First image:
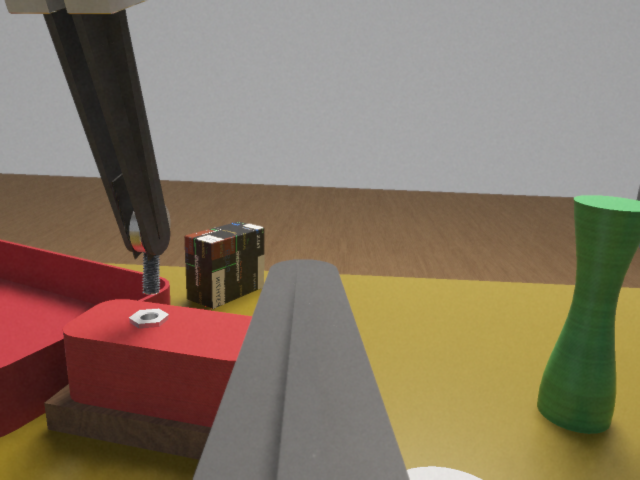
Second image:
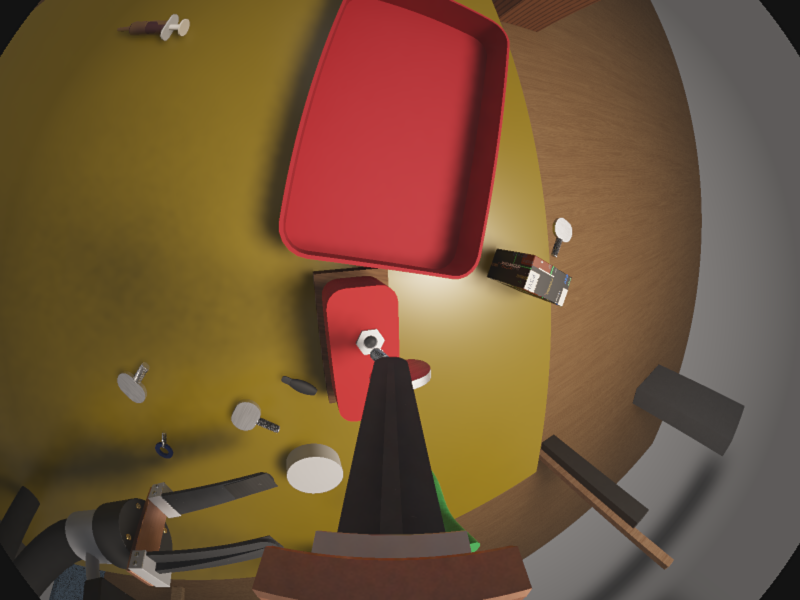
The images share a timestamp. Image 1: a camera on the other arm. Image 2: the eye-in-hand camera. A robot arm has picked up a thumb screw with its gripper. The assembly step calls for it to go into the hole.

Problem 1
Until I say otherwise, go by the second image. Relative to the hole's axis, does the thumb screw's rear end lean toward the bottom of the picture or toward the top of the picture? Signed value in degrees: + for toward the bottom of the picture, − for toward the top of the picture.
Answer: -1
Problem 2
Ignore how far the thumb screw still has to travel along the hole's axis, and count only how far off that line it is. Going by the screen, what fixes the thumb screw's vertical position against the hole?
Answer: Bring it higher
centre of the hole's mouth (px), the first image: (149,316)
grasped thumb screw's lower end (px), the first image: (151,292)
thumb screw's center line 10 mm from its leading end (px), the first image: (151,272)
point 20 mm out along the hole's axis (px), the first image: (146,277)
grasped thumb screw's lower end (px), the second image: (375,353)
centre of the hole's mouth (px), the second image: (370,342)
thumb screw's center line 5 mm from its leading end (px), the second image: (379,356)
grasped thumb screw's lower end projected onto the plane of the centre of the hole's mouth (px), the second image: (370,345)
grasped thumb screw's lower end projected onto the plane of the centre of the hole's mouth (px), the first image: (152,316)
